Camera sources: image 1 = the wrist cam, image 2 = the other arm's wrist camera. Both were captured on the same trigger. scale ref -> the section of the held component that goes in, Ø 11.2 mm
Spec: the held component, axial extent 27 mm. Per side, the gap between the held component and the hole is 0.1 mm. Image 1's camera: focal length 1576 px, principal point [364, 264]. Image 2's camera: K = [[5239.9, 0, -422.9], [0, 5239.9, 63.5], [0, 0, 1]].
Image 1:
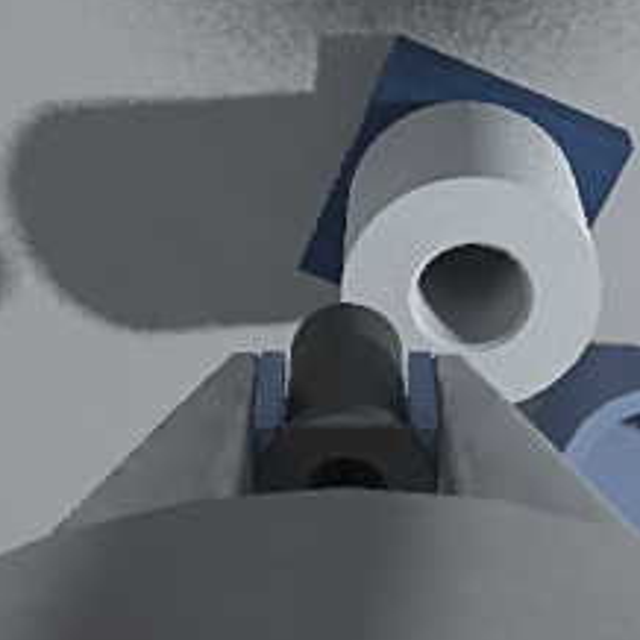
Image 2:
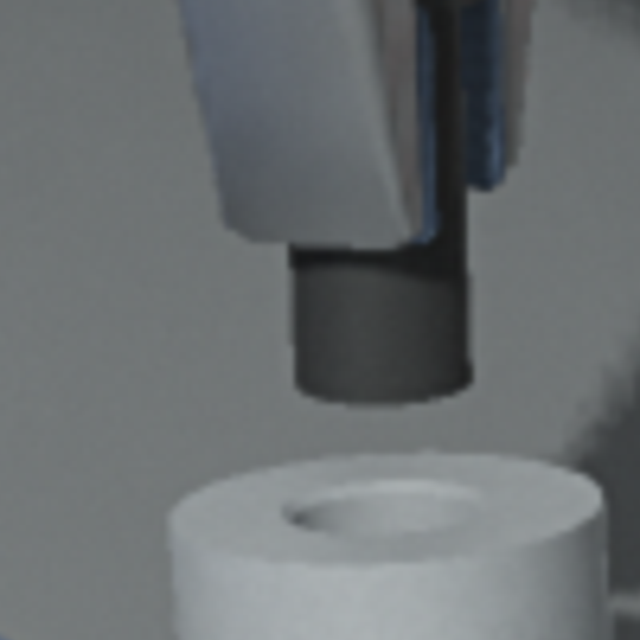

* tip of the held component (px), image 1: [346, 354]
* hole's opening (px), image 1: [471, 297]
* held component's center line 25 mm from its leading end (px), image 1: [346, 481]
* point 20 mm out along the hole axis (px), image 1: [480, 395]
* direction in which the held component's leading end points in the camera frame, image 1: [-0.01, -0.38, 0.92]
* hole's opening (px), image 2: [384, 507]
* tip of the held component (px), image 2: [383, 381]
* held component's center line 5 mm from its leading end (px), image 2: [380, 305]
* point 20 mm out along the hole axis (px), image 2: [361, 187]
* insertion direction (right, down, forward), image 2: [0.09, 0.98, 0.16]
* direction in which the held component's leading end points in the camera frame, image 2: [0.07, 0.98, 0.21]
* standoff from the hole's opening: 4.7 mm
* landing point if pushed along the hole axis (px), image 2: [388, 453]
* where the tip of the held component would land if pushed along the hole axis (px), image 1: [347, 332]
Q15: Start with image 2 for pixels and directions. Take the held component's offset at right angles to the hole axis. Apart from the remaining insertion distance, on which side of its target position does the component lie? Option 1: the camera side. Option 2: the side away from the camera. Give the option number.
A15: 2
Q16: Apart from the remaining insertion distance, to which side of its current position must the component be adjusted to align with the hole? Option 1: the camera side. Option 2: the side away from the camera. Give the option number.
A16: 1
